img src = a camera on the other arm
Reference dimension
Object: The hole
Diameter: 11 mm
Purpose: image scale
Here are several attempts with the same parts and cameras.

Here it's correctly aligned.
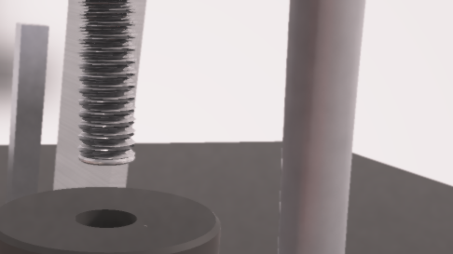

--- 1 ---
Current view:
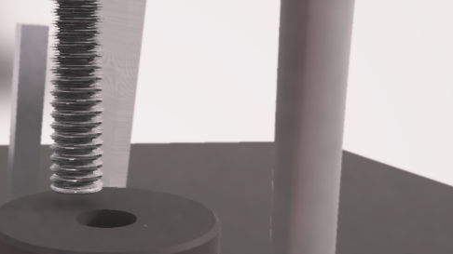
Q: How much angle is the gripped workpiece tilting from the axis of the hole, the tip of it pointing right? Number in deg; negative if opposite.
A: -0.4
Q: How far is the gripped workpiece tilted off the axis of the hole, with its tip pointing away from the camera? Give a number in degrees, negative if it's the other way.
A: -1.7
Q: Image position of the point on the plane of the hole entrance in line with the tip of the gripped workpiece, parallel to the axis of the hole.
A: (76, 203)
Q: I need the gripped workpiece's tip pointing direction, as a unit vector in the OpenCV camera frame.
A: [-0.01, 0.96, 0.29]

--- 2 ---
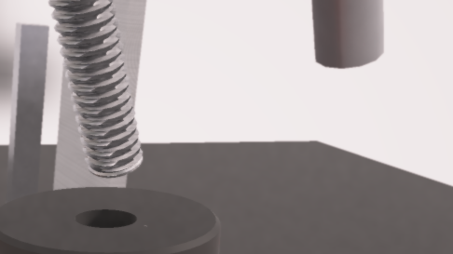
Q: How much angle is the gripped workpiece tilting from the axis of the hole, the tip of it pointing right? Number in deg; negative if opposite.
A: 10.7
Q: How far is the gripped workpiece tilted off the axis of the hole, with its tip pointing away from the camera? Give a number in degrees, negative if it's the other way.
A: 18.9
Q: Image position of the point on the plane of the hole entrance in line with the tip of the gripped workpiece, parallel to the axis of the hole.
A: (114, 216)
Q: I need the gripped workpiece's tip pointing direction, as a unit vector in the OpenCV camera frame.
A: [0.18, 0.78, 0.59]

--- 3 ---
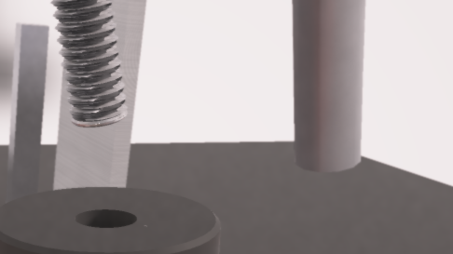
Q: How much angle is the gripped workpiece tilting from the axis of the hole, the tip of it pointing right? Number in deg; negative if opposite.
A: 8.4
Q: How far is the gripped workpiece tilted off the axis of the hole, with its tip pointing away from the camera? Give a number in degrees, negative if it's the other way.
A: 8.3
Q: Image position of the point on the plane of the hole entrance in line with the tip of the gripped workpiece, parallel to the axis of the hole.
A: (98, 217)
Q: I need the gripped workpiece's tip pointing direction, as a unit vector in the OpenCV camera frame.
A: [0.14, 0.88, 0.45]

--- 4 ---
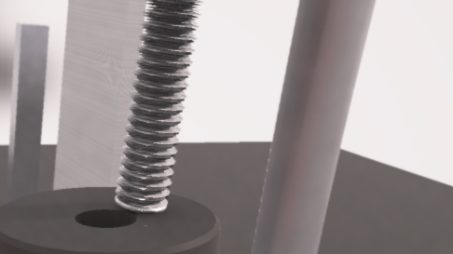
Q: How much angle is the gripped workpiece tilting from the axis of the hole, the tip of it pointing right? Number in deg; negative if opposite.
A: -7.5
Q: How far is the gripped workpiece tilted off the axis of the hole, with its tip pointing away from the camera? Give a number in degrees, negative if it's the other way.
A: 3.4
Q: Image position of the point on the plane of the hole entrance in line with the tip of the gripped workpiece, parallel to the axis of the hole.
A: (140, 208)
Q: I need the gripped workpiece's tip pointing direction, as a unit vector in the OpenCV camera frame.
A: [-0.13, 0.92, 0.37]

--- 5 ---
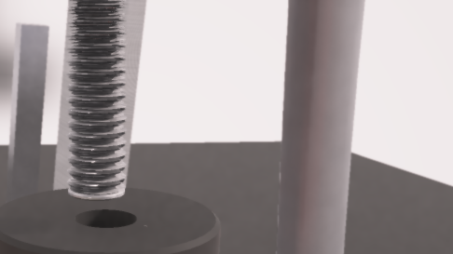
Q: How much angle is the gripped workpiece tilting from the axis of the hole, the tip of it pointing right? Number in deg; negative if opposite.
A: 0.0
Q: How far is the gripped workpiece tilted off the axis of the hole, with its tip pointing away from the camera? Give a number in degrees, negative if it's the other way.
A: 0.0
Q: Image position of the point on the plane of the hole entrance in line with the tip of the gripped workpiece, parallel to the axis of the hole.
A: (96, 224)
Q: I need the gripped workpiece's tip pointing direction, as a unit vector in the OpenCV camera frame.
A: [-0.01, 0.95, 0.32]

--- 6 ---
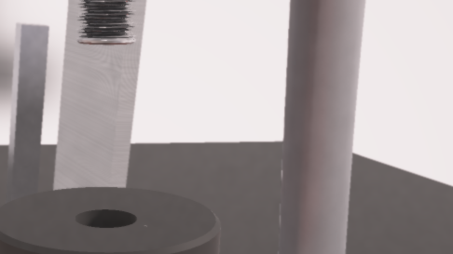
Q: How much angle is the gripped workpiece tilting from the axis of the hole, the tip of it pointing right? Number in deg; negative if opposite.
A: 0.0
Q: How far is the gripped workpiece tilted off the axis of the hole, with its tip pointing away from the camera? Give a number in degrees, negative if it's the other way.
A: 0.0
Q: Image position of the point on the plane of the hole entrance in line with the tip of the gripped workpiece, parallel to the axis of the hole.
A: (104, 217)
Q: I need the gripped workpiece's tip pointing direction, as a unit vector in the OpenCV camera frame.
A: [-0.01, 0.95, 0.31]

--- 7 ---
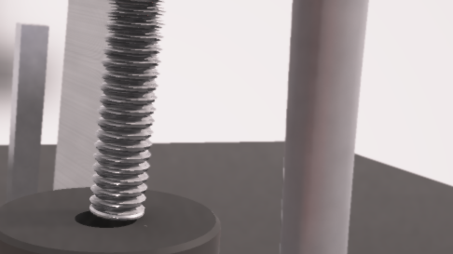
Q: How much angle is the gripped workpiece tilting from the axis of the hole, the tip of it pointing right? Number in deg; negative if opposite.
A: -4.6
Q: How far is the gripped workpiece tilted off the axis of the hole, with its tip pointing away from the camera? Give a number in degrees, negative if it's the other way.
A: 2.1
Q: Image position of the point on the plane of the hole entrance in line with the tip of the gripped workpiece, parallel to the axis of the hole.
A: (116, 216)
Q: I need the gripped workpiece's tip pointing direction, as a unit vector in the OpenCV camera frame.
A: [-0.09, 0.93, 0.35]
